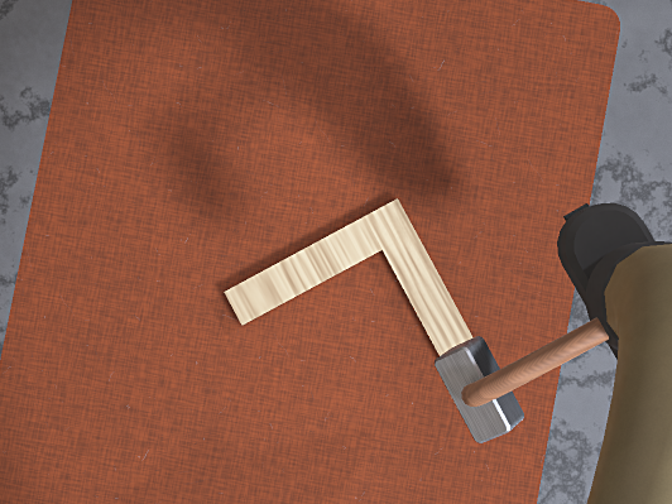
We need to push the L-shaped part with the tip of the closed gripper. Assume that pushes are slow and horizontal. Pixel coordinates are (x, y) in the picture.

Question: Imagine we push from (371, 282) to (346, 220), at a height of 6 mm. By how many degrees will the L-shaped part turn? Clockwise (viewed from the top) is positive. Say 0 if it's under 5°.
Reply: 0
